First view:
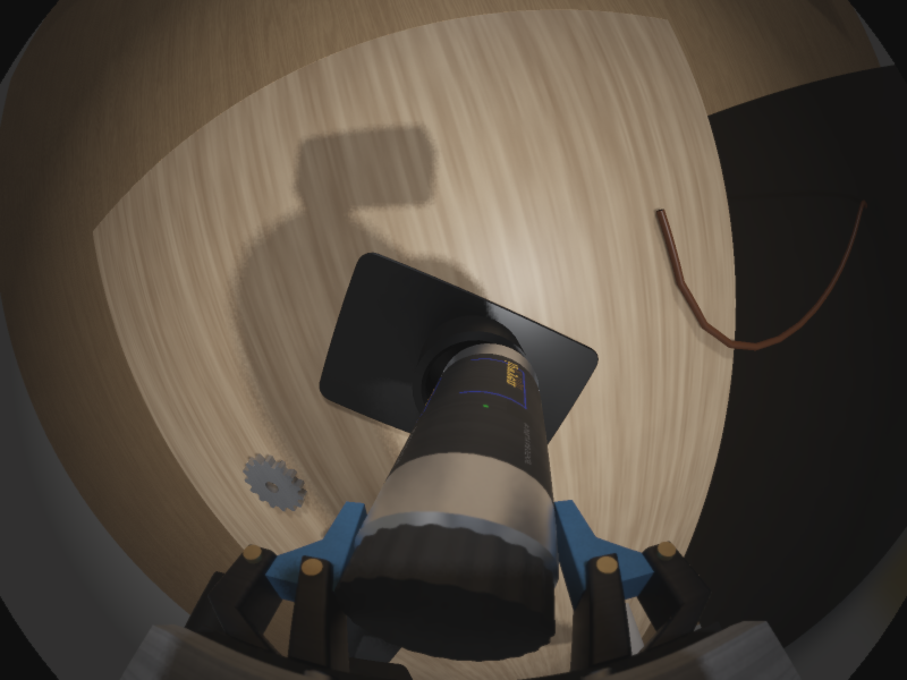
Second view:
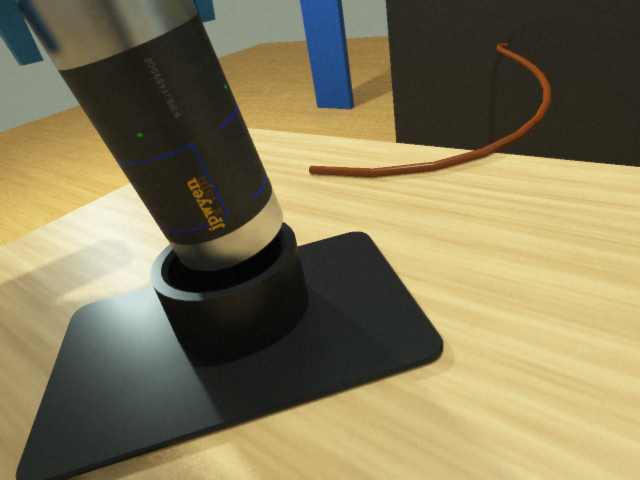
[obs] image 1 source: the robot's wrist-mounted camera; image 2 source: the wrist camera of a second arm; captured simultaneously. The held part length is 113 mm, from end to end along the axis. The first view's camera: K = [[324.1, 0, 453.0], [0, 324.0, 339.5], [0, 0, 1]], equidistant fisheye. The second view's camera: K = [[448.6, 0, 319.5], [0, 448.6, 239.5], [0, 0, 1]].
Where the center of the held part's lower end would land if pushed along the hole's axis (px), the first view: (488, 385)
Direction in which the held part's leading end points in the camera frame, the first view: [0.17, -0.30, 0.94]
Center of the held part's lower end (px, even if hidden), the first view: (489, 388)
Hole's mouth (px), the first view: (474, 390)
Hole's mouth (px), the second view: (223, 252)

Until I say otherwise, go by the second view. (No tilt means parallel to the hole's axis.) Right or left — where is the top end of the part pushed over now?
It is pushed over to the left.

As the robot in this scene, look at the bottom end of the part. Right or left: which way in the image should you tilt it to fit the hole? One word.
left
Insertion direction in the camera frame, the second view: [0.16, 0.84, 0.52]

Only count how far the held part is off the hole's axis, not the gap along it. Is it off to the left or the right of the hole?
right

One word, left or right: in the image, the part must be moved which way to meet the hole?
left
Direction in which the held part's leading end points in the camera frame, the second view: [0.29, 0.76, 0.58]
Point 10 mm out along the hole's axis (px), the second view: (217, 231)
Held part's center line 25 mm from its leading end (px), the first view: (484, 415)

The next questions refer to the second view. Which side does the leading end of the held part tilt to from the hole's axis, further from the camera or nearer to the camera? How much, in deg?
3 deg further

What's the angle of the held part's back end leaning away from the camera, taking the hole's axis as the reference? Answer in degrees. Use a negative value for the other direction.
-3

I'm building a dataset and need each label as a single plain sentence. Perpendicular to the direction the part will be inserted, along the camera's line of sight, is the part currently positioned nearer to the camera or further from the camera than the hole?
It is positioned further from the camera.
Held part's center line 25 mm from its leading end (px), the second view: (206, 186)
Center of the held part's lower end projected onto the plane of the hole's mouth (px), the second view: (235, 242)
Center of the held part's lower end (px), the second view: (232, 235)
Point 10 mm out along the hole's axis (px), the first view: (475, 400)
